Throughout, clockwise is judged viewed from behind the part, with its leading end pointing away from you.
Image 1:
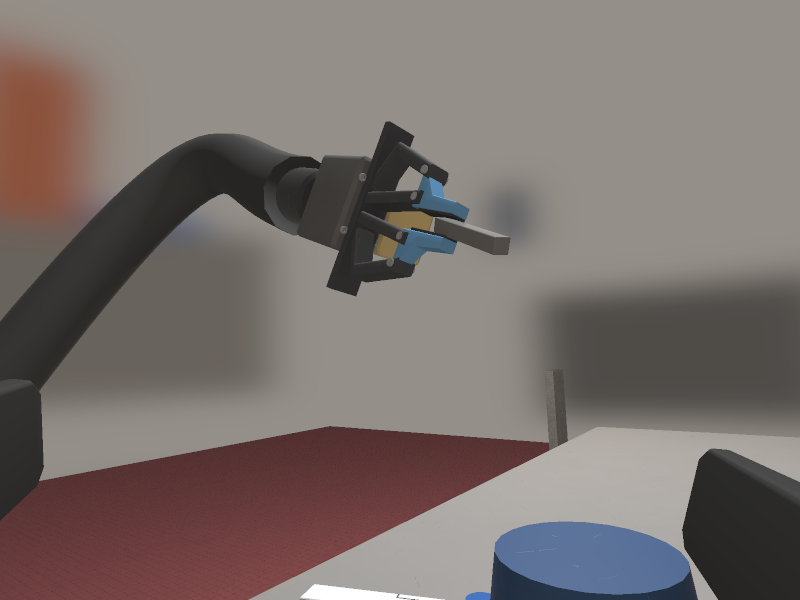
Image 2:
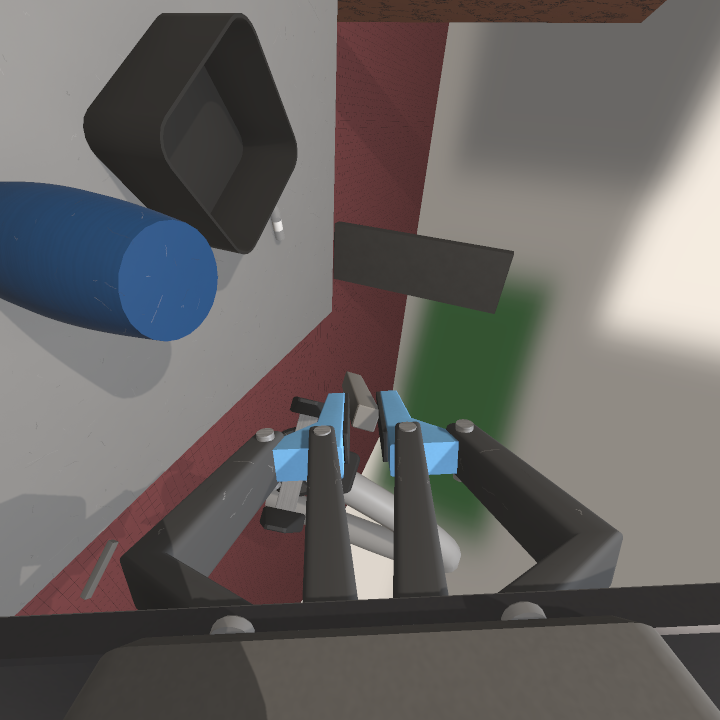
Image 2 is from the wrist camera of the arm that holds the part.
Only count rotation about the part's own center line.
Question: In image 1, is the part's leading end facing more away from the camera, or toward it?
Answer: Toward
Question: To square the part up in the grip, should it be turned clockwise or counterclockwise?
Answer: Counterclockwise
